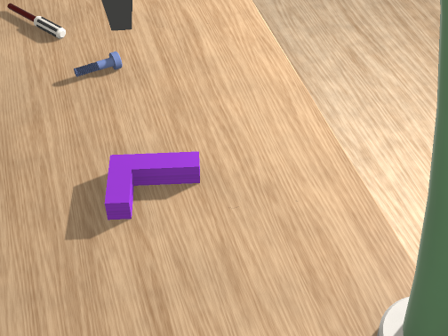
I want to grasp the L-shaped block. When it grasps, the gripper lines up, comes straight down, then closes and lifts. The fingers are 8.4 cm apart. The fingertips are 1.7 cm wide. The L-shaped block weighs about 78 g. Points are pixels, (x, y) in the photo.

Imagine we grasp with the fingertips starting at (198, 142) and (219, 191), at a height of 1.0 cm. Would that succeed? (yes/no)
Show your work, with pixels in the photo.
Way in: clear.
The fingers overlap it by 1.4 cm from their tips.
They only catch its edge, so the first finger pushes it aside.
Answer: no
